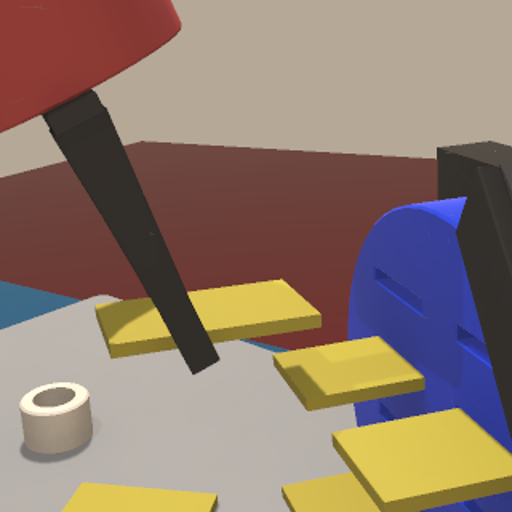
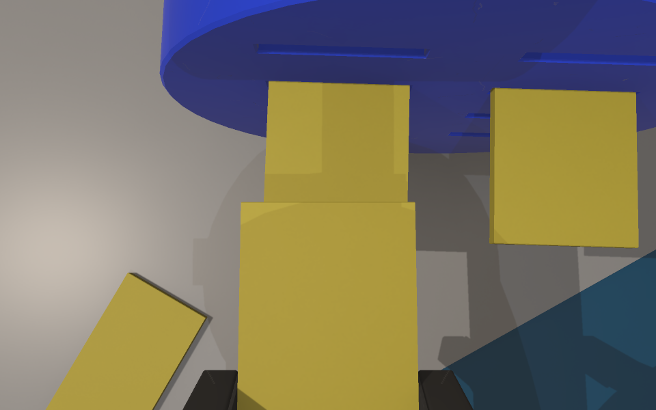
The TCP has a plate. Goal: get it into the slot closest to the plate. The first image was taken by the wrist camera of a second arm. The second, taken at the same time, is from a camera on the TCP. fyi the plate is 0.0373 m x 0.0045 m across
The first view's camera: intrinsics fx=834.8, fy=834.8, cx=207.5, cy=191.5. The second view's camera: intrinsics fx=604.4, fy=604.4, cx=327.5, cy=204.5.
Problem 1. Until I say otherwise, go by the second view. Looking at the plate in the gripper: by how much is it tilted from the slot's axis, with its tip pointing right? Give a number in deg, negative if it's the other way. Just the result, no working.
-2
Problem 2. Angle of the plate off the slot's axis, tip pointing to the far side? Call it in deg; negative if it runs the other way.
2
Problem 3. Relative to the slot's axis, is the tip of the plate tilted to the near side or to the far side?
far side
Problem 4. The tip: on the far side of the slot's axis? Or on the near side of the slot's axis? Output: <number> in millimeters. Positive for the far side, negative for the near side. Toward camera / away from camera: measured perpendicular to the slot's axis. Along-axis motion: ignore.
-0.3
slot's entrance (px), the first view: (396, 289)
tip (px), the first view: (301, 301)
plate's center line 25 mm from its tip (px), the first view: (230, 311)
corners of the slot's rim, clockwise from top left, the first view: (374, 266), (421, 300), (422, 315), (374, 279)
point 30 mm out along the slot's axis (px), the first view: (314, 302)
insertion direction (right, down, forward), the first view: [0.97, -0.12, 0.20]
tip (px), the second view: (327, 203)
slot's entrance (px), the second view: (341, 51)
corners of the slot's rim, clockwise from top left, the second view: (255, 44), (427, 50), (424, 57), (258, 52)
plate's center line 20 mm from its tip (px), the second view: (327, 295)
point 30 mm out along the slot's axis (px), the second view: (337, 184)
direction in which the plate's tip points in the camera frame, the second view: [0.00, -0.99, 0.12]
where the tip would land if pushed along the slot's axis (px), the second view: (332, 50)
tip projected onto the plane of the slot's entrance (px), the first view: (394, 286)
